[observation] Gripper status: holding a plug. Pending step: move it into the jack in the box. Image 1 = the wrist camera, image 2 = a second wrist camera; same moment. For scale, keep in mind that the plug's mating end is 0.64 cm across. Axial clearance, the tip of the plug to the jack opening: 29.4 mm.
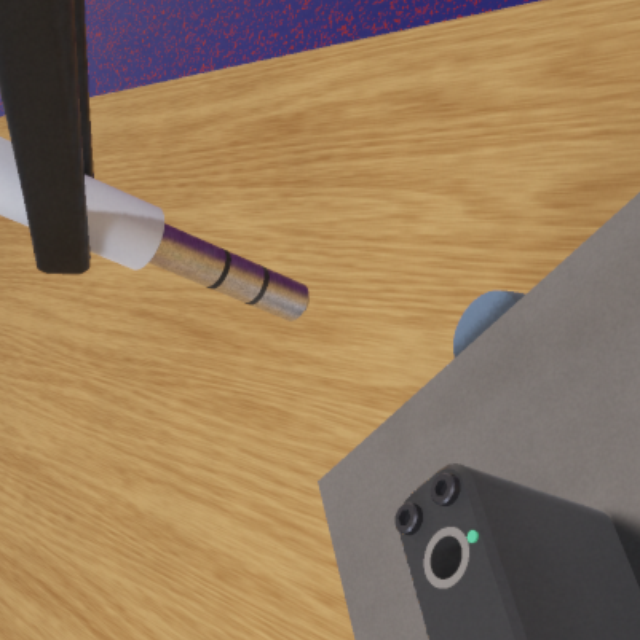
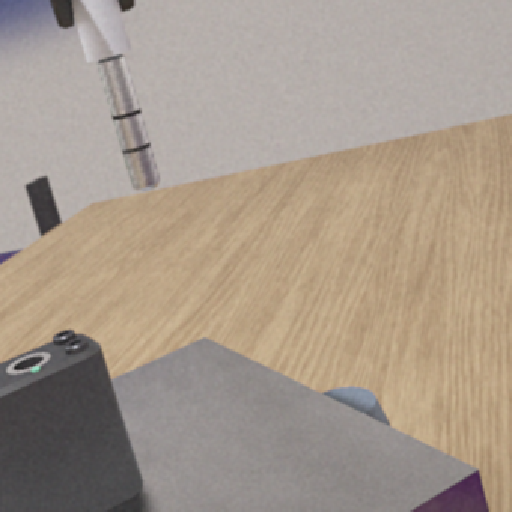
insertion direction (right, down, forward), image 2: [0.28, 0.95, 0.13]

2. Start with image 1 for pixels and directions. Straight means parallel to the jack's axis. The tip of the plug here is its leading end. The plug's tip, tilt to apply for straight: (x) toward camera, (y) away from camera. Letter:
x

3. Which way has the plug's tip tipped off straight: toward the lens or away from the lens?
Away from the lens, by 2.1°.
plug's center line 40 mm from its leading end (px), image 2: (96, 9)
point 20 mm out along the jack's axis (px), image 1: (349, 530)
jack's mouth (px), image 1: (446, 557)
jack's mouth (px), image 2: (28, 363)
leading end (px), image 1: (300, 304)

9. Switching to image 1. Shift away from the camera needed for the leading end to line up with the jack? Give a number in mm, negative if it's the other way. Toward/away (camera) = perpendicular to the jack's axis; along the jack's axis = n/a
-18.8

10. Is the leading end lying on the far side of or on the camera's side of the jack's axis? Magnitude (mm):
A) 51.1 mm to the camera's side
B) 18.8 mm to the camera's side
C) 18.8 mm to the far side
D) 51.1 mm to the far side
C
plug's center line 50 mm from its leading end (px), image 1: (27, 187)
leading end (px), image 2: (147, 188)
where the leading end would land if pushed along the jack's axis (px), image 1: (436, 356)

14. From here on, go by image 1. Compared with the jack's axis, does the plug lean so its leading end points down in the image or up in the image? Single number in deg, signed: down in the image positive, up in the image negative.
+1.6

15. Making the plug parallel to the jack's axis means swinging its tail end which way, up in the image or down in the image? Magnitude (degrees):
down, 1.6 degrees
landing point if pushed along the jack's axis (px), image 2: (184, 312)
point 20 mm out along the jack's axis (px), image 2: (0, 278)
